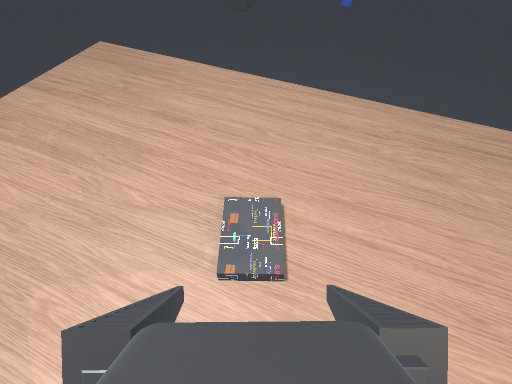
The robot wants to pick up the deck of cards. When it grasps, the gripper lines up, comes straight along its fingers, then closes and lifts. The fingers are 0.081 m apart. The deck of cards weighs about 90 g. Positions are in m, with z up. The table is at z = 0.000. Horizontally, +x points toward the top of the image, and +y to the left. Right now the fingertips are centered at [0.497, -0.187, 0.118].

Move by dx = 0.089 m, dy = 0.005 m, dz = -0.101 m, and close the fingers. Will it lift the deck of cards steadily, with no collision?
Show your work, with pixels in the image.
Open fingertips: [212, 240] and [289, 240]
Their height above the table: 0.017 m
Way in: clear.
The fingers overlap it by 0.006 m from their tips.
Width at the pads: 0.065 m
Once gripped, the pads press on it head-on.
Weight: about 90 g
Center of mass: [251, 236]
The pads can hold that.
Answer: Yes

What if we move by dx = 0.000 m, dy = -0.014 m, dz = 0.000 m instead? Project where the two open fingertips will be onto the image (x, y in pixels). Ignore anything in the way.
[208, 293] and [350, 292]

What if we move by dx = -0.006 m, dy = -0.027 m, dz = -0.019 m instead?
[233, 313] and [366, 312]

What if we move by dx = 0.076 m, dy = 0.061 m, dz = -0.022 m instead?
[128, 206] and [230, 206]
